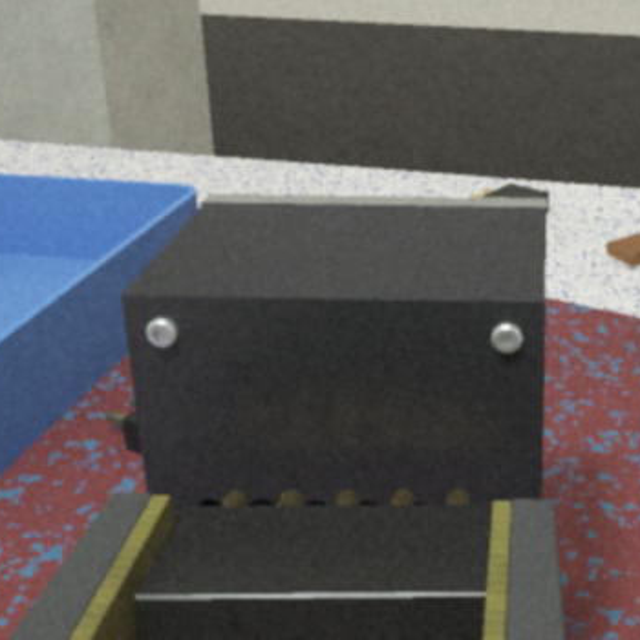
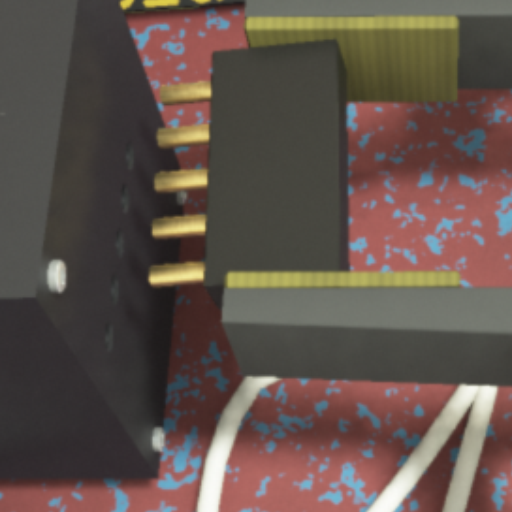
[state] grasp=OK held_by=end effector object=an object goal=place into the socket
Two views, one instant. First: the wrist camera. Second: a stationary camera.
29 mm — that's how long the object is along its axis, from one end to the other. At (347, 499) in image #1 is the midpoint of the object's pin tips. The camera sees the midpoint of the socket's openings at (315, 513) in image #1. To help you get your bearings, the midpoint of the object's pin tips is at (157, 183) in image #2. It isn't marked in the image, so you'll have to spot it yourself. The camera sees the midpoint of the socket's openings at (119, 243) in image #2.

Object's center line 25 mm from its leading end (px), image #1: (319, 606)
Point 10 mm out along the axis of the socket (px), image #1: (301, 556)
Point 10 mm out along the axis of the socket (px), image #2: (183, 242)
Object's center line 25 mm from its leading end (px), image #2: (316, 168)
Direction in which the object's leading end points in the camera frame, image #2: [-0.99, 0.09, 0.08]
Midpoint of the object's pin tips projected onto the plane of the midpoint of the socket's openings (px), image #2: (113, 183)
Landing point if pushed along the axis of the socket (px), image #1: (355, 471)
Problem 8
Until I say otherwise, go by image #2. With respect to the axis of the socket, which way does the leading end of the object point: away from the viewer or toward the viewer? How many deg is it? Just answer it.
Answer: Away, 4°
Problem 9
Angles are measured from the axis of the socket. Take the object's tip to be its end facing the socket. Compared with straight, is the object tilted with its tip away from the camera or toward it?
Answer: It's tilted with its tip away from the camera.
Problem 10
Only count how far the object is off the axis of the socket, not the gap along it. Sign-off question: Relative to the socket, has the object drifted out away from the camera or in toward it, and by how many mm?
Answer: In toward the camera, 3.7 mm
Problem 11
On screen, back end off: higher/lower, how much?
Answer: Higher, 5°
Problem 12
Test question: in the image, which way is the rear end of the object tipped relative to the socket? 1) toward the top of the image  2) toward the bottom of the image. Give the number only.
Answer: 1
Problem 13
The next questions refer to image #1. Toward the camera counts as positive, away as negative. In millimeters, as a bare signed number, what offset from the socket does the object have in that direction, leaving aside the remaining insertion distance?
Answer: 9.2
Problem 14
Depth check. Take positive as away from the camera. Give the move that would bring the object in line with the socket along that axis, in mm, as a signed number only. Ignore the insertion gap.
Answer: +9.2
